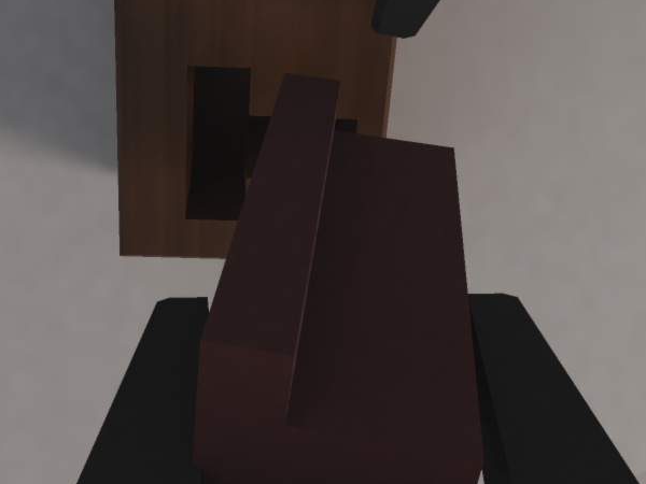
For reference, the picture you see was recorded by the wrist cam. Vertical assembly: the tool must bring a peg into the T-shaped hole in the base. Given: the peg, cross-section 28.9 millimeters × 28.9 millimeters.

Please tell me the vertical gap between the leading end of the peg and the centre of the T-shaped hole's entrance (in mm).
13

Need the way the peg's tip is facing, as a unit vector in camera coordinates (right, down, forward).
[0.16, -0.44, 0.88]

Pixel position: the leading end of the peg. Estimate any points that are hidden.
x=361, y=162

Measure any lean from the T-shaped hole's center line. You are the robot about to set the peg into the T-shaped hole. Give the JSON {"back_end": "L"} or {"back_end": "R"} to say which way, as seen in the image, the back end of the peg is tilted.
{"back_end": "L"}

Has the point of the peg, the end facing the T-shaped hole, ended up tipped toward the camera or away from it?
Toward the camera

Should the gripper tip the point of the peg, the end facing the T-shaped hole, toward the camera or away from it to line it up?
Away from it

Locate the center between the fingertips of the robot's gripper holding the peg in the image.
x=335, y=303

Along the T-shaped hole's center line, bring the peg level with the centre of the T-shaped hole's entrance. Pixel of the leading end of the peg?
x=352, y=129

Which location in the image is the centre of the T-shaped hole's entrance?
x=270, y=148

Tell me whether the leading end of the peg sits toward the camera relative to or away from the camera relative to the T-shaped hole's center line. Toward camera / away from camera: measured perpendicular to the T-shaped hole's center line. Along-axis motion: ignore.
Toward

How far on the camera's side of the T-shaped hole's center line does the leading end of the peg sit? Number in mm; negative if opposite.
1

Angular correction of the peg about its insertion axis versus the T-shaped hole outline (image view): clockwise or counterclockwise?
counterclockwise

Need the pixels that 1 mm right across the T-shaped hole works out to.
5.4

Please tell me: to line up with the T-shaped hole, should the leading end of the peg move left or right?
Left

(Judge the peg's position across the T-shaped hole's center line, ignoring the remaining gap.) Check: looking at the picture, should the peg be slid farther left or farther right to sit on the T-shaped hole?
Farther left

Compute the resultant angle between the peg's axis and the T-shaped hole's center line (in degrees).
11
